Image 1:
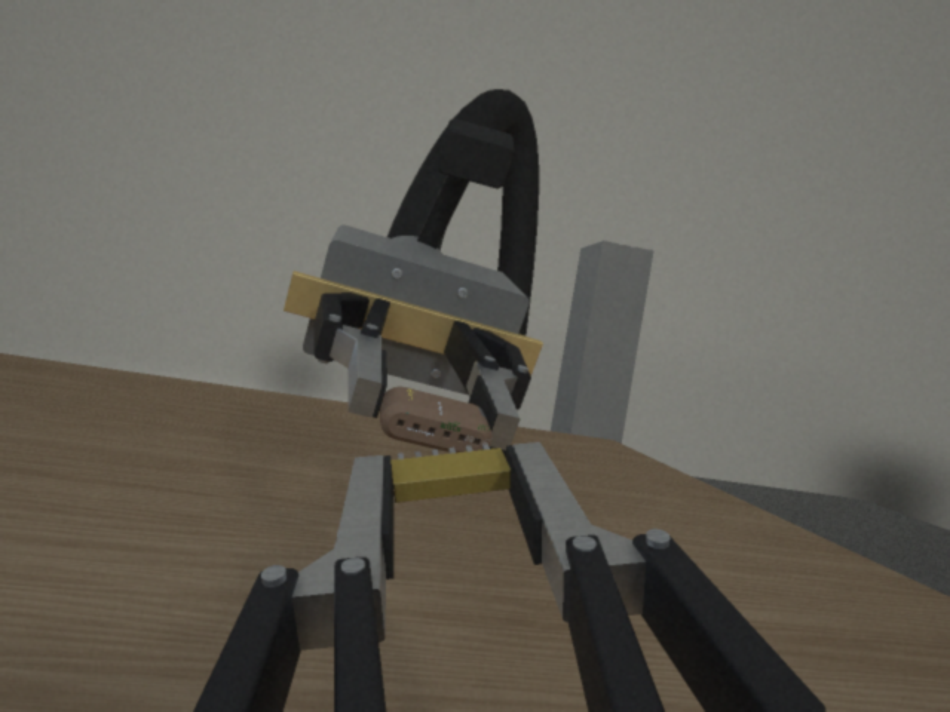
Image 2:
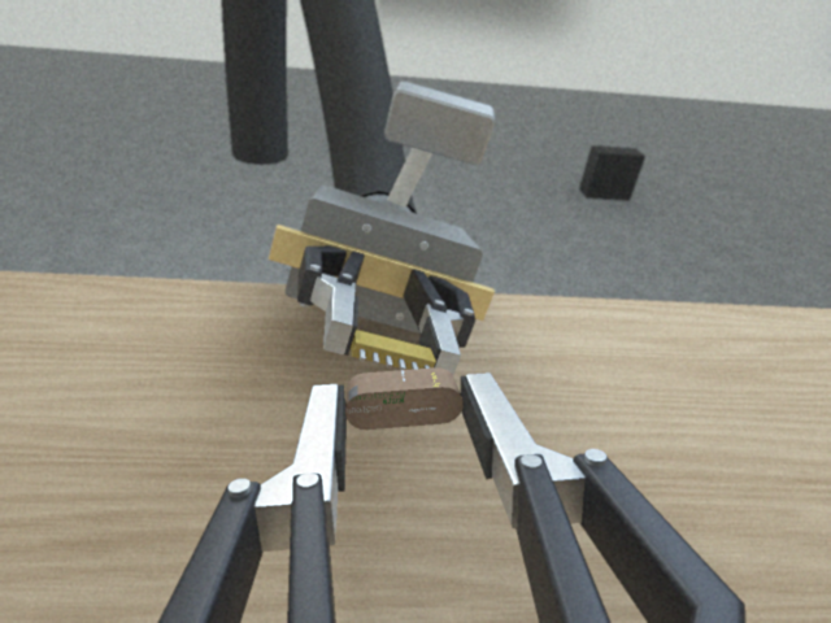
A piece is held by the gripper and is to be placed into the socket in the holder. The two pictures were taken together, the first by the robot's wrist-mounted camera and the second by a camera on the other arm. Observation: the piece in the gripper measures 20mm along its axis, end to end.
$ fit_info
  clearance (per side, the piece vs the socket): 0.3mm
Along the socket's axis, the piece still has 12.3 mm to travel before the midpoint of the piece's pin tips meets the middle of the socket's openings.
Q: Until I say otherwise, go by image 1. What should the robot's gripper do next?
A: Turn the piece 20° clockwise, as seen from its tail end. Then slide it straight in.
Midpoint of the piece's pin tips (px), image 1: (443, 450)
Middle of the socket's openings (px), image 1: (439, 432)
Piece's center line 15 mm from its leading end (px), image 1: (450, 476)
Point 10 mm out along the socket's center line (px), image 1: (442, 447)
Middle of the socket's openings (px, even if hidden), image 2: (399, 383)
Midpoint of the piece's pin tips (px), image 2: (396, 367)
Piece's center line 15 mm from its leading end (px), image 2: (392, 351)
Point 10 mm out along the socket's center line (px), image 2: (396, 370)
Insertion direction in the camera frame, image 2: [0.07, 0.33, -0.94]
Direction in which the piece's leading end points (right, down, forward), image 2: [0.11, 0.32, -0.94]
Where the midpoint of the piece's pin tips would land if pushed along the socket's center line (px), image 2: (399, 383)
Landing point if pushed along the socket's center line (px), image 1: (439, 432)
